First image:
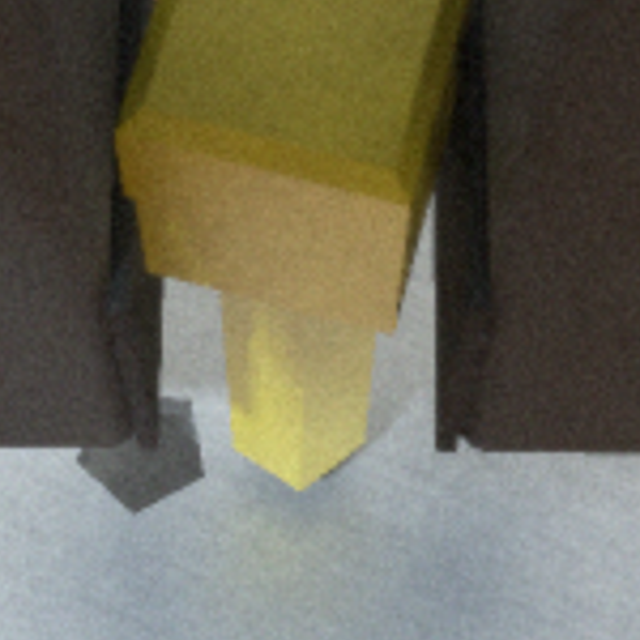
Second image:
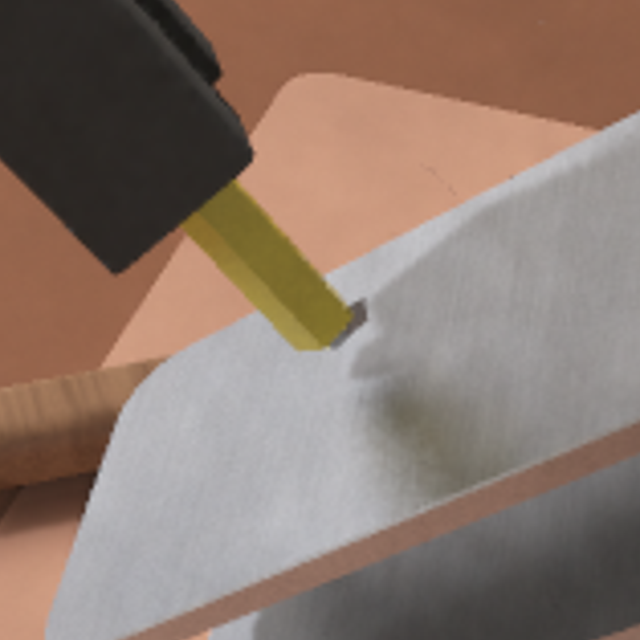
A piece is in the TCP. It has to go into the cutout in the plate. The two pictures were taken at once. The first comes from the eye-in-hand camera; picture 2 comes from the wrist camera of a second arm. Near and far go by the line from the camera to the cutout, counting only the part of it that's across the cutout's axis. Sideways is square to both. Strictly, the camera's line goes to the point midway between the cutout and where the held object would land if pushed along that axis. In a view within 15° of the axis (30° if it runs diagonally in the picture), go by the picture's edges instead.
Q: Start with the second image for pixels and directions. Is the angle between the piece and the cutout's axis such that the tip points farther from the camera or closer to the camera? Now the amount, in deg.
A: 0°
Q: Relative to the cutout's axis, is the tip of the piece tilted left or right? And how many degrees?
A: 0°
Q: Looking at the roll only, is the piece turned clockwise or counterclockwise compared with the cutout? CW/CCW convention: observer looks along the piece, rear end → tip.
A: counterclockwise
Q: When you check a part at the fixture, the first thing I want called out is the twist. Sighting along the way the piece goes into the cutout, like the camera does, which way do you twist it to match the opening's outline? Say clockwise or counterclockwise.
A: clockwise
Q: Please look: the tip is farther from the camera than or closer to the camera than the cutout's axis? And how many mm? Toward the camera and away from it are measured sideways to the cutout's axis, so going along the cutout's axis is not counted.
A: 10.2 mm closer
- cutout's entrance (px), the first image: [143, 448]
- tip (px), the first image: [297, 425]
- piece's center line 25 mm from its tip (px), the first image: [298, 299]
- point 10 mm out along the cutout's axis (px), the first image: [134, 405]
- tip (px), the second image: [327, 328]
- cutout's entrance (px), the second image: [342, 325]
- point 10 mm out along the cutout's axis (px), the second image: [292, 270]
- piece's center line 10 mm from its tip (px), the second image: [273, 270]
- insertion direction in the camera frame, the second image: [0.60, 0.60, 0.54]
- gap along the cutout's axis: 5.9 mm
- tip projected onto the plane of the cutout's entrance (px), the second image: [357, 362]
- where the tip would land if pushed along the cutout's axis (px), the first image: [297, 450]
